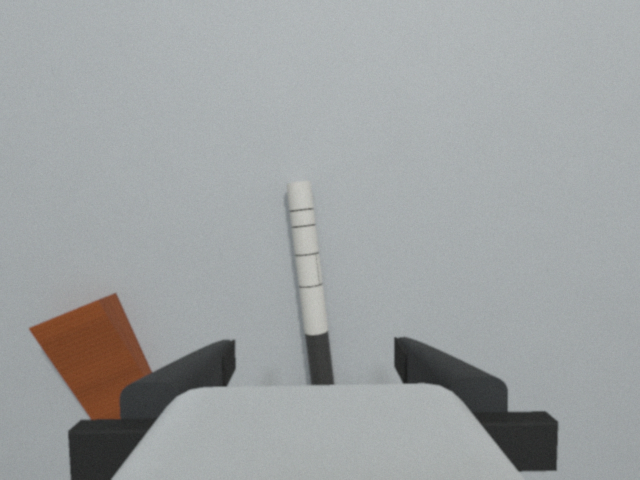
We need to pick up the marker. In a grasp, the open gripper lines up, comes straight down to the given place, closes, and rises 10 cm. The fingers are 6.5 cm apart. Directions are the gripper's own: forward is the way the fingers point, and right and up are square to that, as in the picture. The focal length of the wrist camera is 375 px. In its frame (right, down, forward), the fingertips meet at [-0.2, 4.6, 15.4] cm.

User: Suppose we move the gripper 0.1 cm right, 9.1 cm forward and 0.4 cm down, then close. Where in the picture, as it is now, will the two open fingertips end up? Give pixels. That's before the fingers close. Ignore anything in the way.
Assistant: [266, 308] and [365, 307]

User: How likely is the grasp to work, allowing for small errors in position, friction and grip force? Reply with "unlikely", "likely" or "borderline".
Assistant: unlikely
